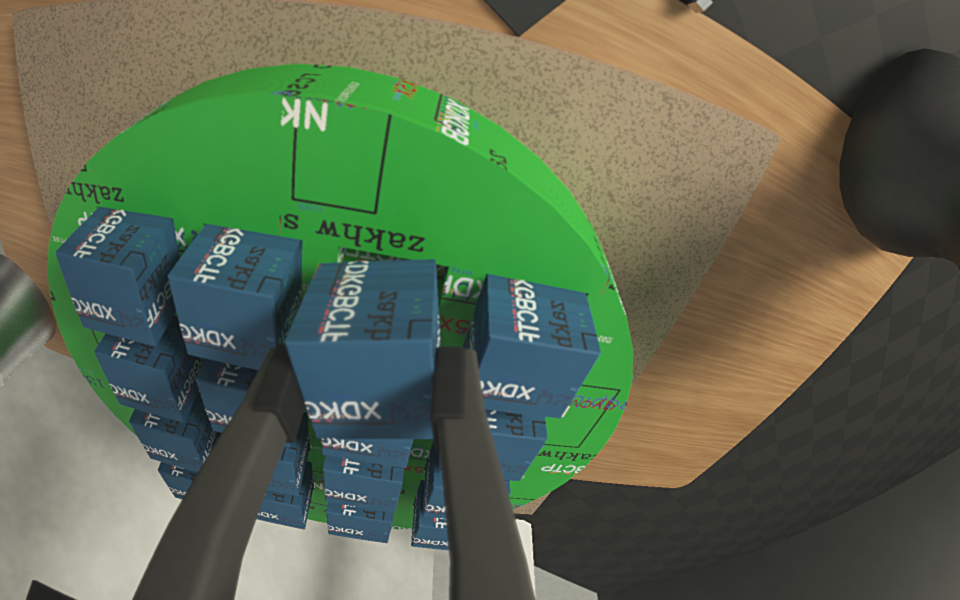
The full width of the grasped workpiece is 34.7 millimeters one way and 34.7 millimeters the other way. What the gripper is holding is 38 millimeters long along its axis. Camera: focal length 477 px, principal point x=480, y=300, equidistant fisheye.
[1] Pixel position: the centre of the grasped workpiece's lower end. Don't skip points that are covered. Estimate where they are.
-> x=382, y=308

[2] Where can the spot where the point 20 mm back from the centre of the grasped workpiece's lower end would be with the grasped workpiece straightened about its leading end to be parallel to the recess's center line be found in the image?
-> x=372, y=356

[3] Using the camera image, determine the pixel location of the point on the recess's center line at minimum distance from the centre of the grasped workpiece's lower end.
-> x=381, y=324

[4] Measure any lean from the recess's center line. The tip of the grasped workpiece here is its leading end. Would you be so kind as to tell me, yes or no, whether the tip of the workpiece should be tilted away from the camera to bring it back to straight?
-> No

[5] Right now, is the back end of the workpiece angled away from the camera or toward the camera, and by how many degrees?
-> Toward the camera, 7 degrees

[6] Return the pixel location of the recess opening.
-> x=387, y=298

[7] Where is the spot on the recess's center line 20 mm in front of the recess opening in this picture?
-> x=378, y=340

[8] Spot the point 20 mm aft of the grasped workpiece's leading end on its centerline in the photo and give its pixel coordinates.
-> x=374, y=350

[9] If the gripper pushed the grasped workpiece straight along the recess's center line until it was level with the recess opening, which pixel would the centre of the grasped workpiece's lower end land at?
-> x=388, y=283

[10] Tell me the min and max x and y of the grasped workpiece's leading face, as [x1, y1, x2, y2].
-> [322, 259, 439, 351]

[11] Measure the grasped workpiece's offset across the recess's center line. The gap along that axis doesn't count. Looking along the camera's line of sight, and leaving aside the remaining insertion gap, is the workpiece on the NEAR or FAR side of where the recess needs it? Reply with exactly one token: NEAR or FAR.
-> NEAR

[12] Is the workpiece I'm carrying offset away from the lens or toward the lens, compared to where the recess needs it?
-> It's offset toward the lens.

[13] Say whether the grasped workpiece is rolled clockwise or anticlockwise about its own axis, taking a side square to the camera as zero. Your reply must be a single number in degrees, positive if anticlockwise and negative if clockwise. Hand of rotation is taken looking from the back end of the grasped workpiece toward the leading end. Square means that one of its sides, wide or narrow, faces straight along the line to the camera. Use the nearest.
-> 16

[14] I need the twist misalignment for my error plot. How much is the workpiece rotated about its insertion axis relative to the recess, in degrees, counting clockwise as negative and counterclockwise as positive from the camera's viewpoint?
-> 13°

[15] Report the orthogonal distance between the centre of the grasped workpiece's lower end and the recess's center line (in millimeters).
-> 6.8
